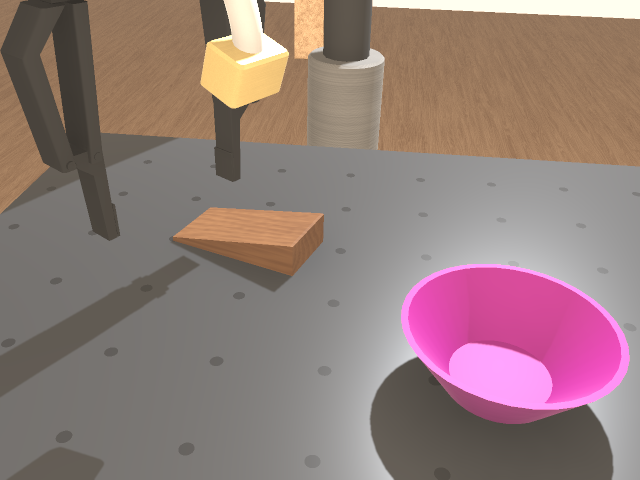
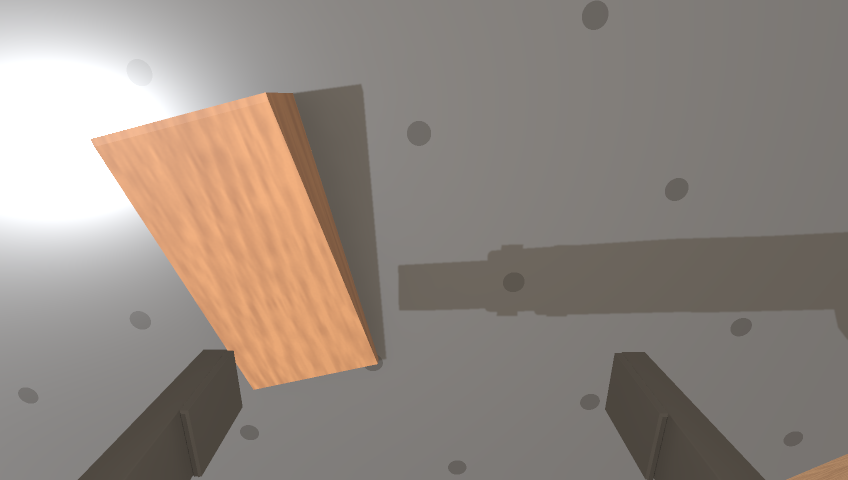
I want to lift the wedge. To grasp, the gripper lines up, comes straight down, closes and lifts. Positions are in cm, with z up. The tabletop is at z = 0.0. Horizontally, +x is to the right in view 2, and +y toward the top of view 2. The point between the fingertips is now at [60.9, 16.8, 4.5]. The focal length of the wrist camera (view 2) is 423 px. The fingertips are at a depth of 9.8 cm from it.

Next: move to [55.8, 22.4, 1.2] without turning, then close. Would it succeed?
Yes.

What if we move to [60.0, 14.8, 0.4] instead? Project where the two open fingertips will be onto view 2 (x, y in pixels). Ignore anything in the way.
[272, 351] and [525, 353]
